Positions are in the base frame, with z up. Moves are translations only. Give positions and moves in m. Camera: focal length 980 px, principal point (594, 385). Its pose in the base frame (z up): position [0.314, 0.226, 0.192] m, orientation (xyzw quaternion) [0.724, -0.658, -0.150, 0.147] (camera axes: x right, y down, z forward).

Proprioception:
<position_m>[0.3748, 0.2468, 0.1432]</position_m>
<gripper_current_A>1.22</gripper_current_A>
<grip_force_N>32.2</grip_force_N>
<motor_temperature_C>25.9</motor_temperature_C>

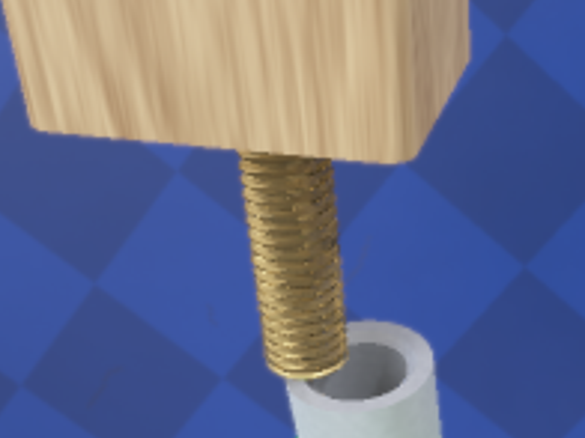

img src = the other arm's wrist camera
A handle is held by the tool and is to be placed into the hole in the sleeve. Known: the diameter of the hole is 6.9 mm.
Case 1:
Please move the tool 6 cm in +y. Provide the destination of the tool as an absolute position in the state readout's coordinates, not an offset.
[0.3748, 0.3068, 0.1432]
